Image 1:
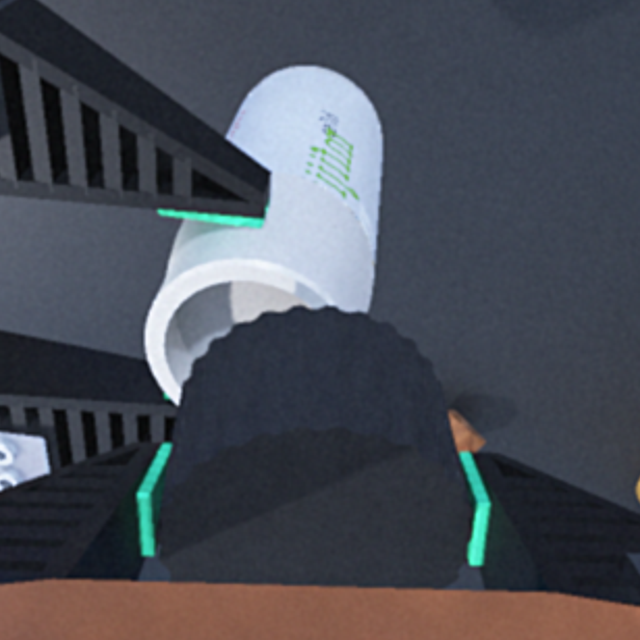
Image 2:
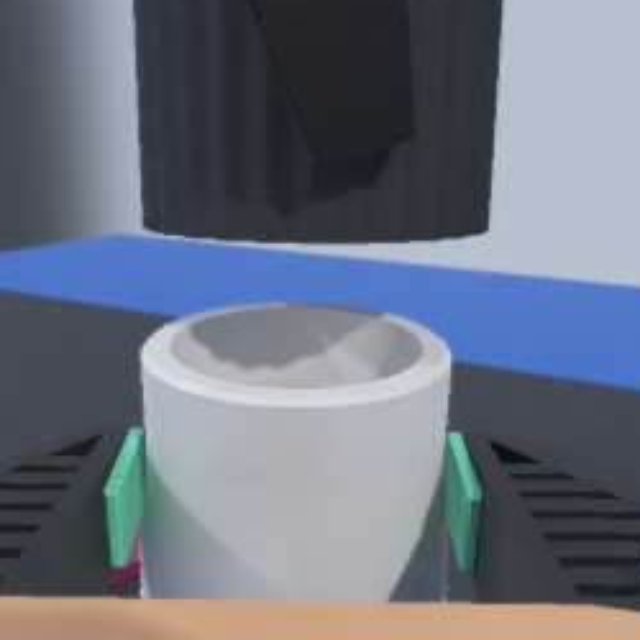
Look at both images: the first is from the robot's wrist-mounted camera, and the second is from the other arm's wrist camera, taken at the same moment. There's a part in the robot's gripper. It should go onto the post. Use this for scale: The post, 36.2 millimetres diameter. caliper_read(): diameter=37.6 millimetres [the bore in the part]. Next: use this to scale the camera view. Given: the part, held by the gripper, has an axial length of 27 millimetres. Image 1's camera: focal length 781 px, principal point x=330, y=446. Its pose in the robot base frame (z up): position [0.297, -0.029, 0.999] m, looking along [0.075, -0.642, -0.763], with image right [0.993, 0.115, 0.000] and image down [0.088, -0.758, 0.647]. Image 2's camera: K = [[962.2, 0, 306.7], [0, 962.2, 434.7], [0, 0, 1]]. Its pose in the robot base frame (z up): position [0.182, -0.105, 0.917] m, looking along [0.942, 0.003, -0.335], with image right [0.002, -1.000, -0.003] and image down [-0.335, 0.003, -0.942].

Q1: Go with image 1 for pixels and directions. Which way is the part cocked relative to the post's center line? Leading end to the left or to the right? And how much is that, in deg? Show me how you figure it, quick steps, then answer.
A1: Leading end at x=312, y=419
20 mm back along its center line: x=315, y=509
If it were straight, that would be at x=298, y=508
The difference has a component of 16.3 px to the right
At about 7.08 px/mm, that's 16.3 / 7.08 = 2.3 mm
Its tail end leans asin(2.3 / 20) = 7° that way, so its leading end points to the left
Answer: left, 7°

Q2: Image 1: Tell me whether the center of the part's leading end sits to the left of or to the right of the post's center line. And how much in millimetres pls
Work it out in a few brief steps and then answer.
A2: Leading end at x=312, y=419, post at x=250, y=358
Gap along the axis ≈ 11.4 mm
Pushed straight on, it lands at x=318, y=378
Its miss has a component of 70.3 px to the right
Scale that way ≈ 5.89 px/mm
Offset = 70.3 / 5.89 = 11.9 mm
Answer: right, 11.9 mm
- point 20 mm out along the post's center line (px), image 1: x=230, y=434
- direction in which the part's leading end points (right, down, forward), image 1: [-0.04, -0.66, 0.75]
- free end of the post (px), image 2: x=296, y=343
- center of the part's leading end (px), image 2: x=315, y=226
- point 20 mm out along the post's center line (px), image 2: x=298, y=169
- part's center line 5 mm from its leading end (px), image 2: x=316, y=184
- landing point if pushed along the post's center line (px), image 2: x=313, y=314

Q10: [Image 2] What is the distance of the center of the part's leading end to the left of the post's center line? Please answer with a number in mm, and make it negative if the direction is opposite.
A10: -2.1

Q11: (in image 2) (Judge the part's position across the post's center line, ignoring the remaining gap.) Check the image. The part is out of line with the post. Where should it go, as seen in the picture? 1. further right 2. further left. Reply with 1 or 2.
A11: 2
